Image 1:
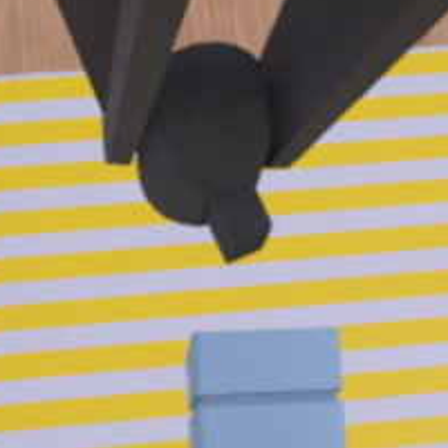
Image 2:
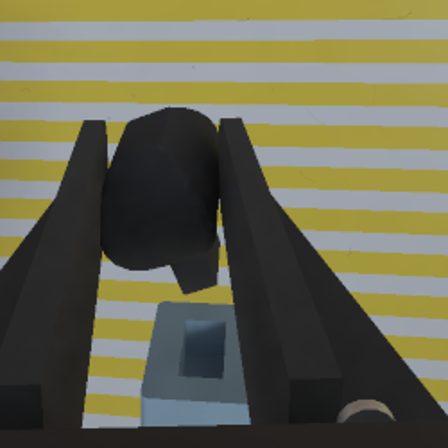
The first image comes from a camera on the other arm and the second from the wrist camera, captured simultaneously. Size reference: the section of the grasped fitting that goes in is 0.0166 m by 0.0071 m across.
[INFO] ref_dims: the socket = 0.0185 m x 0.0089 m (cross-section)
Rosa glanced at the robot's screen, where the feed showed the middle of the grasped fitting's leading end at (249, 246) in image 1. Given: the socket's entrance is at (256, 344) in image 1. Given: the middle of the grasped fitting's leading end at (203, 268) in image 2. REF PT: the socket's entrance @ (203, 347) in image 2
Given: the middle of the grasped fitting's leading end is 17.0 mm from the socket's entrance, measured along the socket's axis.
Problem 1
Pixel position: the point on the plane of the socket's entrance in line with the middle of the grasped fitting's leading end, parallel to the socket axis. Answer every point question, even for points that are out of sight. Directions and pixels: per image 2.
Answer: (203, 340)

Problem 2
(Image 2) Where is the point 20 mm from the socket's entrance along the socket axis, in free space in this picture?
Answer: (203, 261)

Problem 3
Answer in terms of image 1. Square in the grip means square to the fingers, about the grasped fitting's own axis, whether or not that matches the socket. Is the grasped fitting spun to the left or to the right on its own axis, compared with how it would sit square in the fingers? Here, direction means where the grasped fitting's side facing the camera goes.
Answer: left

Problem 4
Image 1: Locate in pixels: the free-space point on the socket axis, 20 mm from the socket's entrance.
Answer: (250, 225)

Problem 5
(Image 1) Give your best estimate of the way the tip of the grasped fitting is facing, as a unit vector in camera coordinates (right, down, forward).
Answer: [0.42, 0.91, -0.04]

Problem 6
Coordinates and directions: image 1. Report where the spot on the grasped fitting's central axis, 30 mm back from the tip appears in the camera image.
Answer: (174, 86)

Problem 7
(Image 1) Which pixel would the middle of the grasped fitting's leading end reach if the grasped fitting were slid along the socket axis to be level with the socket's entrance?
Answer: (254, 346)

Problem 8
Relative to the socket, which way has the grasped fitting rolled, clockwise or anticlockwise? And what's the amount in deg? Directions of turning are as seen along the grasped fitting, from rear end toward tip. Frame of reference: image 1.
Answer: anticlockwise, 0.1°

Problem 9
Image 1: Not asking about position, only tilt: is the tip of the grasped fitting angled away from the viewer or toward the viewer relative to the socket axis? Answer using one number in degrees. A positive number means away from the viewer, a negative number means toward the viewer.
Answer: 3.1

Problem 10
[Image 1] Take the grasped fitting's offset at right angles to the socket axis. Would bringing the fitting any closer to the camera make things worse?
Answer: No

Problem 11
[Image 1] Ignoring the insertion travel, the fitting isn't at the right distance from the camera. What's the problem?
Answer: It's too far from the camera.

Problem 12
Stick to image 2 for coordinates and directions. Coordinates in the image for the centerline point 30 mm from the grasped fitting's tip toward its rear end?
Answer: (146, 140)

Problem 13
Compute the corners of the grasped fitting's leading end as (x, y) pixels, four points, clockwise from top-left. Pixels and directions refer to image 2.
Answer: (191, 252), (220, 243), (217, 285), (185, 295)

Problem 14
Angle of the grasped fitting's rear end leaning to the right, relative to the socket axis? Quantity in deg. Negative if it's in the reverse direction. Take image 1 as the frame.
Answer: -21.8

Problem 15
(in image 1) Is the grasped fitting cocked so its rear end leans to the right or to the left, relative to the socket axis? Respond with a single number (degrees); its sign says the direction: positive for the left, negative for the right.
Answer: 21.8
